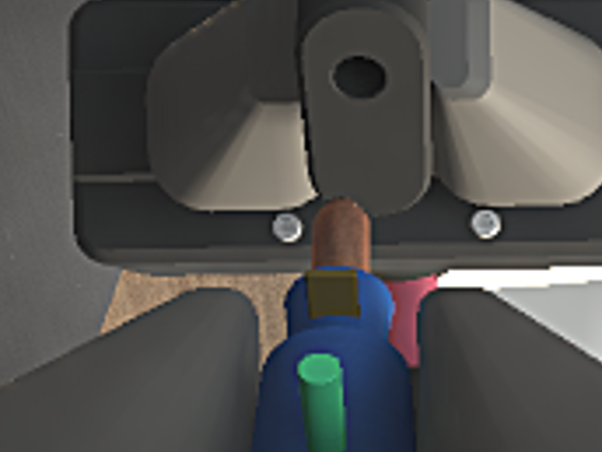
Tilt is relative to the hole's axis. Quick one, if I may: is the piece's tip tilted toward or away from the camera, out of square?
Away
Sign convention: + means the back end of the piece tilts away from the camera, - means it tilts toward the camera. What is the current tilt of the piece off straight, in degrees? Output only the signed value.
-6
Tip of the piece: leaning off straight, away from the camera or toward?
Away
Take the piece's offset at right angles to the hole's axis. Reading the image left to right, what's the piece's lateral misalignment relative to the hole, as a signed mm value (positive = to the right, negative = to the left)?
-1.5 mm
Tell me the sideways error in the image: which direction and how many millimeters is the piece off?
Left, 1.5 mm
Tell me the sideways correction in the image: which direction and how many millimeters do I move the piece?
Right, 1.5 mm
